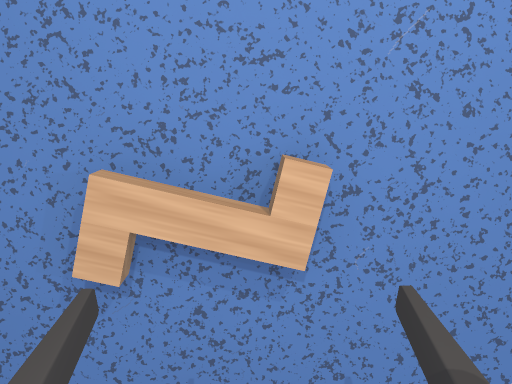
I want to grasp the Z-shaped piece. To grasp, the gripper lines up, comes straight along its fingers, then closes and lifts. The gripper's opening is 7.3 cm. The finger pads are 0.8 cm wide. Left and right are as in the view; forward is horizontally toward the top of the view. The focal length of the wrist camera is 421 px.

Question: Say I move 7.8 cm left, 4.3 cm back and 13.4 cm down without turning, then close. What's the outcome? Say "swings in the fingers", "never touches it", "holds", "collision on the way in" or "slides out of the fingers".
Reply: holds
